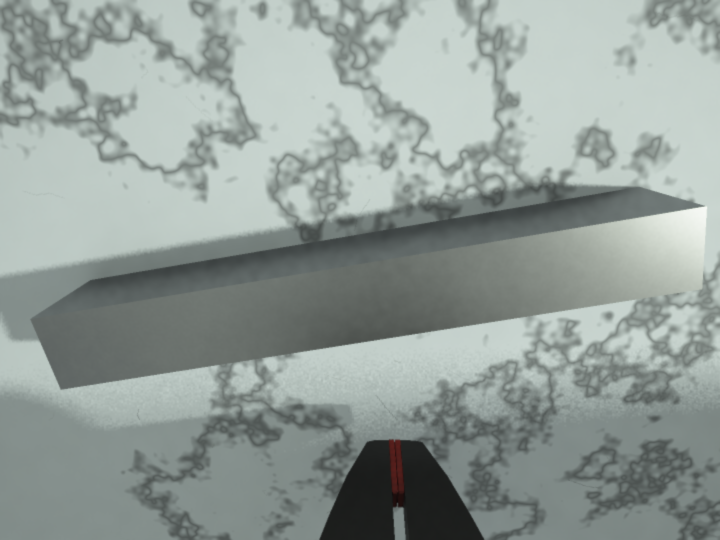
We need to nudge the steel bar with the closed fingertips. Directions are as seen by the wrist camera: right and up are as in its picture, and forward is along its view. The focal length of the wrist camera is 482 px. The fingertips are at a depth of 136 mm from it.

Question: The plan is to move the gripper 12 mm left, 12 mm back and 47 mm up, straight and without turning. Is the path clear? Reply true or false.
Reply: false
